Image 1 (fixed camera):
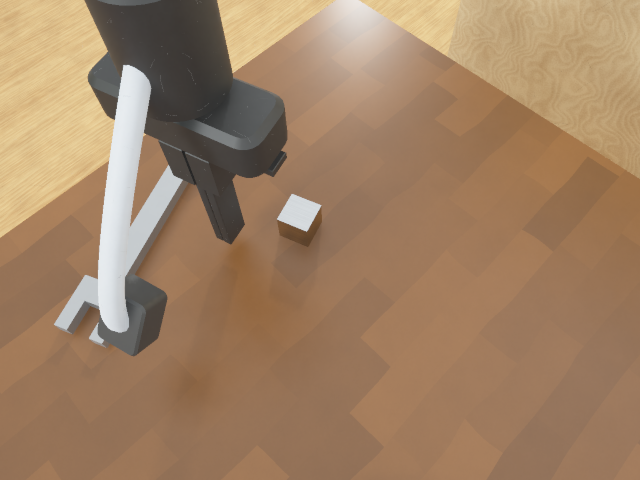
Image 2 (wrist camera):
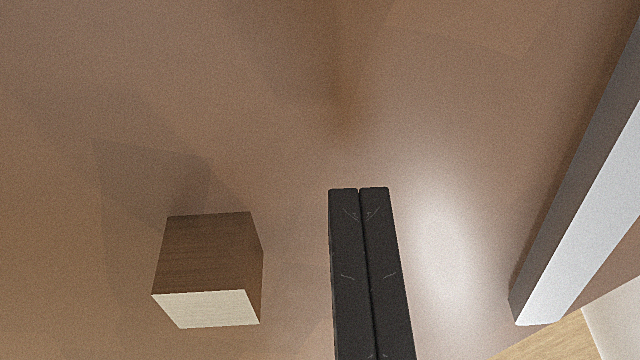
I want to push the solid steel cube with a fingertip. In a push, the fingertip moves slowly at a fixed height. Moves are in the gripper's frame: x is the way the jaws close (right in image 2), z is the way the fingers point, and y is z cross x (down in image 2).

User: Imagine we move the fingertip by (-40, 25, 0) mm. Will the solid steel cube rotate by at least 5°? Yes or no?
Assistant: Yes
